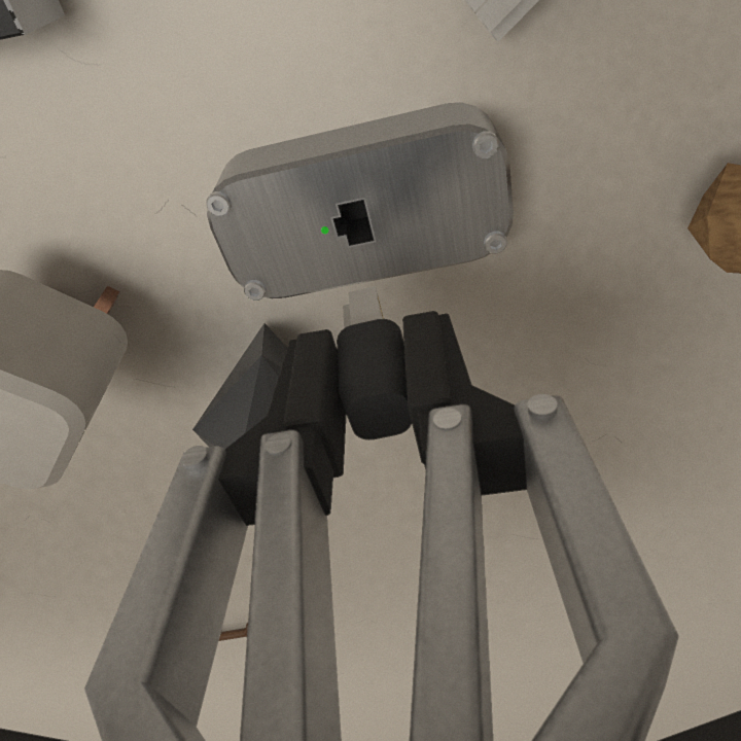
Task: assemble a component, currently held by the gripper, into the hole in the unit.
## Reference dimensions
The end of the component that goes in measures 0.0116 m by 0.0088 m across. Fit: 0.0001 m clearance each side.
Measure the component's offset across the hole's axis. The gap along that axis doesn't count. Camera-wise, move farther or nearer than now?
Nearer
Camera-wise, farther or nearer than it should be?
Farther
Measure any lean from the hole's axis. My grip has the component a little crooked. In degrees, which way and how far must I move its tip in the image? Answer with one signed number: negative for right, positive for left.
-4.2°
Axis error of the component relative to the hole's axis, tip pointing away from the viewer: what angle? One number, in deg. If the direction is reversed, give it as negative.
1.0
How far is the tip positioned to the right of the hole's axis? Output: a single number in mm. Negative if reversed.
3.4
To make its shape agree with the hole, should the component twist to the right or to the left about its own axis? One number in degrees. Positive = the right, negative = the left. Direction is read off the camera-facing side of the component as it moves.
-0.7
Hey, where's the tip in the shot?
[367, 308]
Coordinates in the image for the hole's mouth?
[356, 223]
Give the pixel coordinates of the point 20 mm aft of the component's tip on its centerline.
[373, 359]
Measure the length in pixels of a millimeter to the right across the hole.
3.9
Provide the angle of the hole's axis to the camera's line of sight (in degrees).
26.5
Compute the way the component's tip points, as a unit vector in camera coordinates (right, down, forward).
[-0.07, -0.64, 0.77]
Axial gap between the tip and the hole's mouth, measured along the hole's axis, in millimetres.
22.1 mm
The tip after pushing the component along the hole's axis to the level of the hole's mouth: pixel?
[367, 262]
